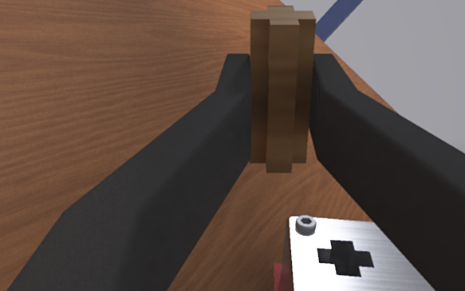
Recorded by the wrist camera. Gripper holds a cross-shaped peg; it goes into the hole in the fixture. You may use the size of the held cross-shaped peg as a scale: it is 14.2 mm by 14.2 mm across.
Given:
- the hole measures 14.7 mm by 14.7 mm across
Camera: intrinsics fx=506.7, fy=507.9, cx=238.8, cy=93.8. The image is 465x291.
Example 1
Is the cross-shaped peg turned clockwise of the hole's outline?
No.
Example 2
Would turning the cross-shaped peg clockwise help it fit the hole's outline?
Yes.
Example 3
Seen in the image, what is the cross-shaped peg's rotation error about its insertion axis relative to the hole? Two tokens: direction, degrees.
anticlockwise 3
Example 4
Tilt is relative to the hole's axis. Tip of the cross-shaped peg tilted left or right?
Right
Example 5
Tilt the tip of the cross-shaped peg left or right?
Left
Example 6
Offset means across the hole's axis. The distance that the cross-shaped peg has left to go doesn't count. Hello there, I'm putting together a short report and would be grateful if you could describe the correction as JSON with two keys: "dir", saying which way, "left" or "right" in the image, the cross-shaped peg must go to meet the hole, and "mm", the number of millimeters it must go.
{"dir": "right", "mm": 20.5}
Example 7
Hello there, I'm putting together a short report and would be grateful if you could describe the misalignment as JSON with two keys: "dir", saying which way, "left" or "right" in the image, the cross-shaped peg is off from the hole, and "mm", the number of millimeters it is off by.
{"dir": "left", "mm": 20.5}
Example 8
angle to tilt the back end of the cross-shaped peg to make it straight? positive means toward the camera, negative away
-5°
